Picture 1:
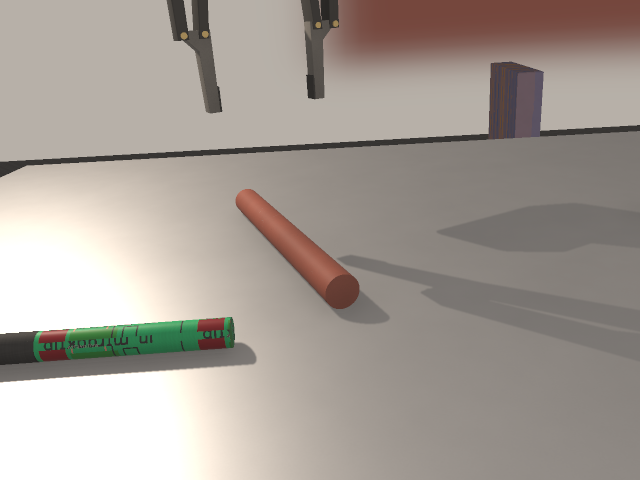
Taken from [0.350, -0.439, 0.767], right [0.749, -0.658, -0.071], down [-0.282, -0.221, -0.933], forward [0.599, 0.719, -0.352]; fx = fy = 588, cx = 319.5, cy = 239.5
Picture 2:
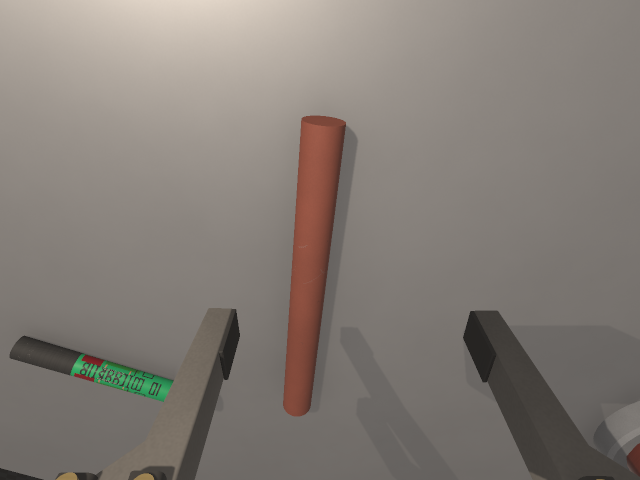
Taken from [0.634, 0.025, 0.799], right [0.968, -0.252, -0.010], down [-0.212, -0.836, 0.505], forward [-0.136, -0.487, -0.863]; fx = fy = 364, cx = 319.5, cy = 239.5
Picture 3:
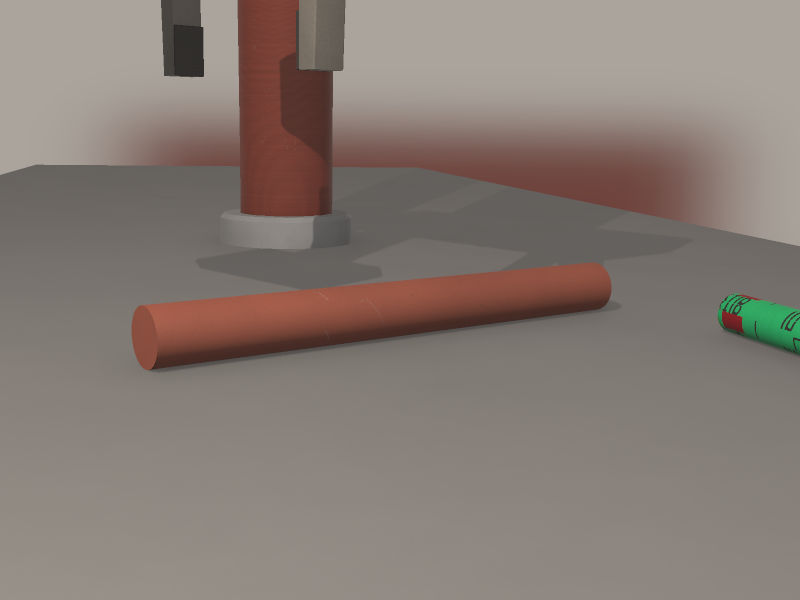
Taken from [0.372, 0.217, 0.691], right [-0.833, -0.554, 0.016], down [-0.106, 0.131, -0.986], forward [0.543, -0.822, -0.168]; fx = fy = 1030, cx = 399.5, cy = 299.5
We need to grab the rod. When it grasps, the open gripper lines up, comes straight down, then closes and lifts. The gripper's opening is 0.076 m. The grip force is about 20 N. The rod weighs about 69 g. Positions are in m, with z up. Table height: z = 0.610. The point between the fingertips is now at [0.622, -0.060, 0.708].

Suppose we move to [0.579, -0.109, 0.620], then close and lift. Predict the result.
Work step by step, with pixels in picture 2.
Open fingertips: [229, 293] and [352, 294]
Their height above the table: 0.010 m
Way in: clear.
The fingers overlap it by 0.011 m from their tips.
Width at the pads: 0.021 m
Once gripped, the pads press on it head-on.
Weight: about 69 g
Center of mass: [307, 295], 0.001 m horizontally from the middle of where it's gripped
The pads can hold that.
Answer: It's held firmly, and lifts cleanly.

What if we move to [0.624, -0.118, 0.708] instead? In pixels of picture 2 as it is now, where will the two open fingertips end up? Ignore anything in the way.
[293, 423] and [478, 426]

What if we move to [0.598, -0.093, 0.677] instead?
[228, 337] and [393, 338]

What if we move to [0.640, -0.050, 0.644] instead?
[294, 204] and [458, 205]

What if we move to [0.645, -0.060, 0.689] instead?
[308, 274] and [514, 276]
